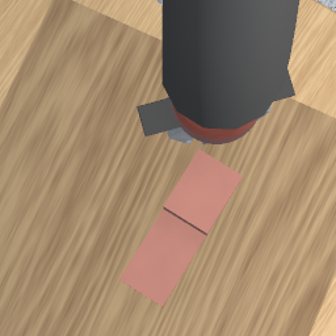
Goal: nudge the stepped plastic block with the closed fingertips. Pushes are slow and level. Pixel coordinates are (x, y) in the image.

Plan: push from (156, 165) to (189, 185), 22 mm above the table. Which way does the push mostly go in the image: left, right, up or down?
right

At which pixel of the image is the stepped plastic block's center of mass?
(187, 218)

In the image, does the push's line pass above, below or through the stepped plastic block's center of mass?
Above it

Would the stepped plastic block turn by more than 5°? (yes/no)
yes
